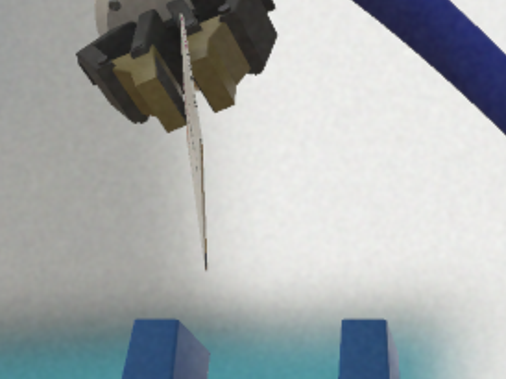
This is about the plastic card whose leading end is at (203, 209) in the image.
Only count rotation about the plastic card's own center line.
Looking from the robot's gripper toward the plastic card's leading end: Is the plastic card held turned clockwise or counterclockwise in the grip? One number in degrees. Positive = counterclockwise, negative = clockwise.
+26.8
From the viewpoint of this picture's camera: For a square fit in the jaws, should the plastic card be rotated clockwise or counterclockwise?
Counterclockwise
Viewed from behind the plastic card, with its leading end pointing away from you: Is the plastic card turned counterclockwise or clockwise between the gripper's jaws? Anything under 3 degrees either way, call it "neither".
Counterclockwise
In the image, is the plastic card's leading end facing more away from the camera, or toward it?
Toward
